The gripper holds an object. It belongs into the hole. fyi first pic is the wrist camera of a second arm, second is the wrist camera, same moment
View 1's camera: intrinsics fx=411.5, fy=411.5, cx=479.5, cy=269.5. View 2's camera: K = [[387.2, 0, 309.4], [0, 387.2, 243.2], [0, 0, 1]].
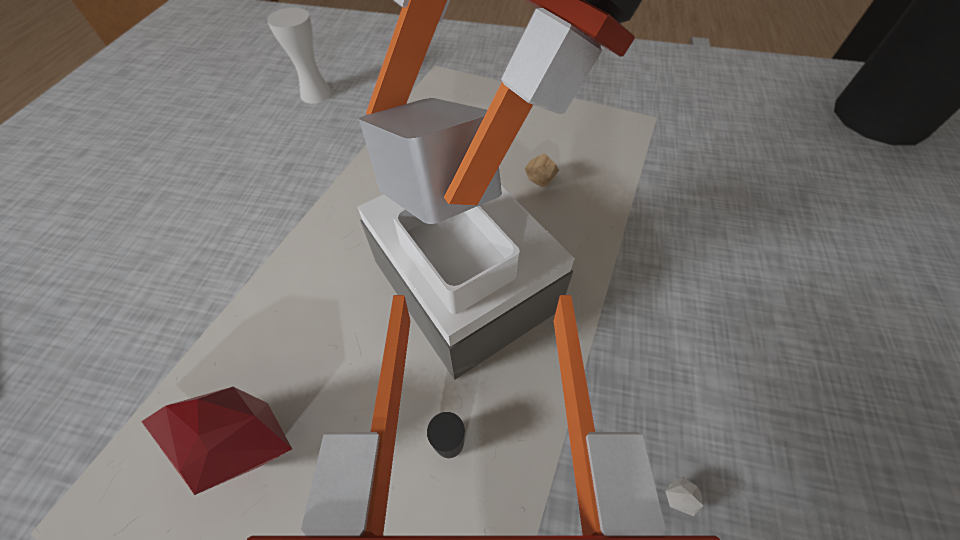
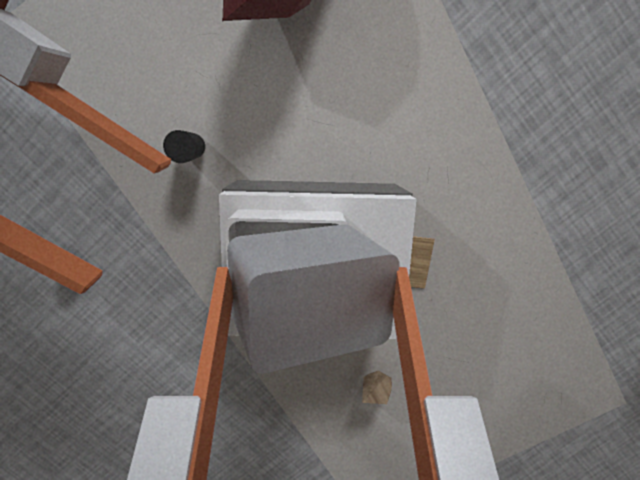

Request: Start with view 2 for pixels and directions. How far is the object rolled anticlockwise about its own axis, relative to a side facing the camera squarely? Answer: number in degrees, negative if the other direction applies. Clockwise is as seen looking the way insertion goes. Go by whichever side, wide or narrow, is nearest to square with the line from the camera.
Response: -34.8

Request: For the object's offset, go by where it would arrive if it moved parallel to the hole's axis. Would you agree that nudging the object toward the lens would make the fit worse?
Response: Yes

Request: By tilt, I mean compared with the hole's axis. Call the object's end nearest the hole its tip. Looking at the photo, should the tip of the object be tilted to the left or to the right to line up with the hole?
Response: To the right.

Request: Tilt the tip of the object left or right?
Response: Right

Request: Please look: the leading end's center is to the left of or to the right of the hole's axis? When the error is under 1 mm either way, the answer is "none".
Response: right

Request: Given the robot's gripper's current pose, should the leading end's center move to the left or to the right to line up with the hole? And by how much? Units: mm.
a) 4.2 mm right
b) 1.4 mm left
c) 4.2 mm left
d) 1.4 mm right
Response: c

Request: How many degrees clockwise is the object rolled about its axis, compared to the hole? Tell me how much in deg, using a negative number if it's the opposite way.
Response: -1.3

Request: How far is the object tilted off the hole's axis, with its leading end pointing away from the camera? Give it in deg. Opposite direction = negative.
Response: -3.1
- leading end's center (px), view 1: (437, 191)
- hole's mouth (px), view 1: (454, 232)
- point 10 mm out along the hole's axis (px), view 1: (452, 218)
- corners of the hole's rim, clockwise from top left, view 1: (394, 214), (456, 184), (518, 251), (451, 289)
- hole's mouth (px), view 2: (286, 261)
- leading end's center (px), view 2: (294, 272)
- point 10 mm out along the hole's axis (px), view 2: (285, 268)
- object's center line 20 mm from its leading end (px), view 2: (313, 296)
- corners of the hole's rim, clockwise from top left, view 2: (228, 220), (345, 223), (341, 299), (230, 296)
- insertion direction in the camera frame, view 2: [0.00, -0.27, 0.96]
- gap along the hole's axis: 26.0 mm
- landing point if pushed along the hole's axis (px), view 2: (296, 253)
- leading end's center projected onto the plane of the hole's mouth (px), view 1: (442, 229)
